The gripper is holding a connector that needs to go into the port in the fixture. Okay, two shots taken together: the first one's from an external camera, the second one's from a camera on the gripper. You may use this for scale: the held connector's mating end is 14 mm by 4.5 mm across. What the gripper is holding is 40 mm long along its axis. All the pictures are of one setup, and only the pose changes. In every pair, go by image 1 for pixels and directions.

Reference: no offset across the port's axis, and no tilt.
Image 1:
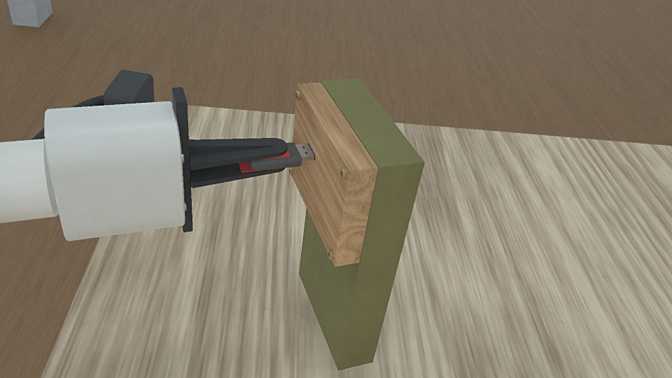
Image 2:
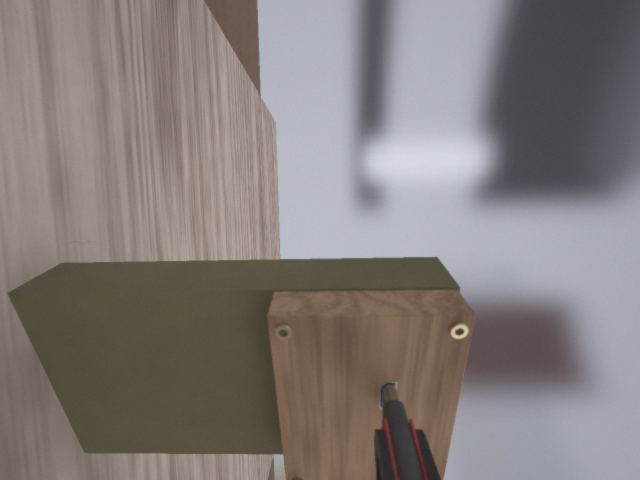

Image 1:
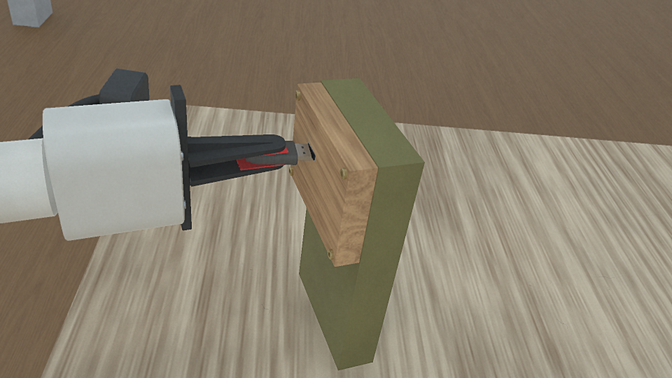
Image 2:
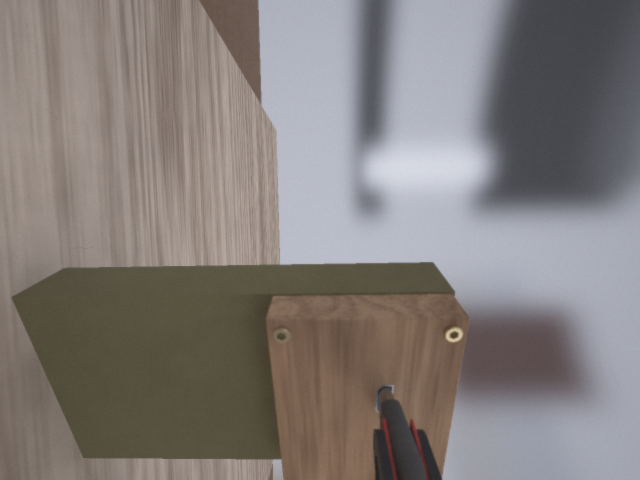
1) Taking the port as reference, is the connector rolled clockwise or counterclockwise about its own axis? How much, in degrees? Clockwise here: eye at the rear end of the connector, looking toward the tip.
0.0°
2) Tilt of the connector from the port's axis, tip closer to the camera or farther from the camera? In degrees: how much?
closer, 4.8°
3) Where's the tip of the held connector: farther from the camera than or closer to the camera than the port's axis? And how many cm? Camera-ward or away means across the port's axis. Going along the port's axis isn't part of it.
farther, 0.01 cm
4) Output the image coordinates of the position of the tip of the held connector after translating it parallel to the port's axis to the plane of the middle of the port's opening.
x=311, y=153

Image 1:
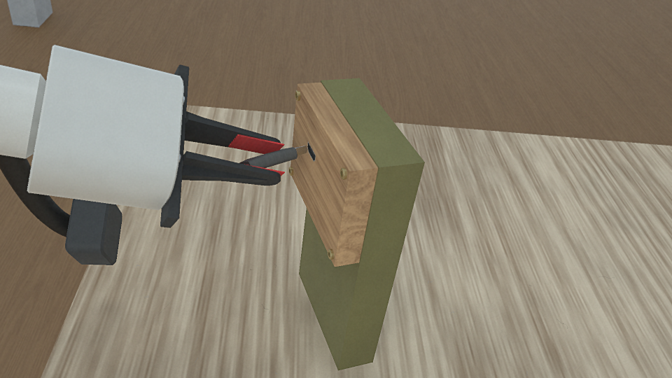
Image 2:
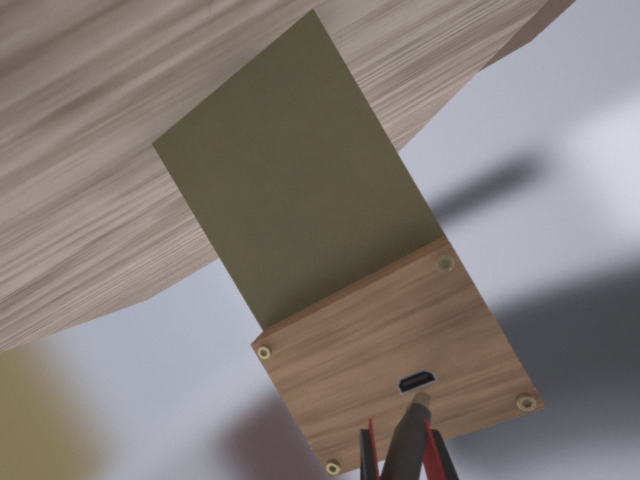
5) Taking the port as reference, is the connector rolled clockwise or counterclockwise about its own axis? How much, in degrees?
counterclockwise, 36.4°
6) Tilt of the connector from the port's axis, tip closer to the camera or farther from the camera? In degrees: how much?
farther, 13.7°
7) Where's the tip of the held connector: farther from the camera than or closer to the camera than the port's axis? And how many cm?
closer, 0.42 cm
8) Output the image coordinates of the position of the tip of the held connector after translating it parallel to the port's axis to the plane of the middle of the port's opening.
x=313, y=148

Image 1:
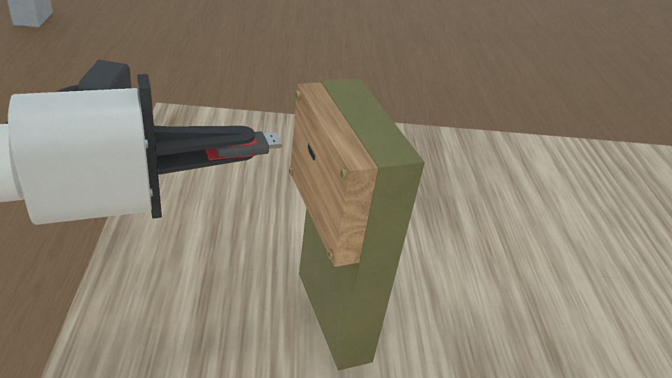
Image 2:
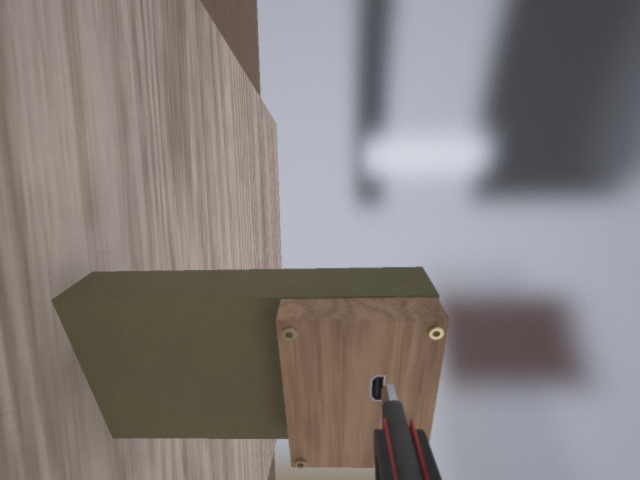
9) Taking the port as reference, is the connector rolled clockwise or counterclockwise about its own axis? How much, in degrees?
counterclockwise, 2.7°
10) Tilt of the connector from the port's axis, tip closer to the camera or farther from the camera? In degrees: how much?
farther, 0.7°
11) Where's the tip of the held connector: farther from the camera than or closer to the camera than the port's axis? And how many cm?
farther, 1.18 cm
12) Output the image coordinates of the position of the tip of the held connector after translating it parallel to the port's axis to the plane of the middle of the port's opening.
x=304, y=138
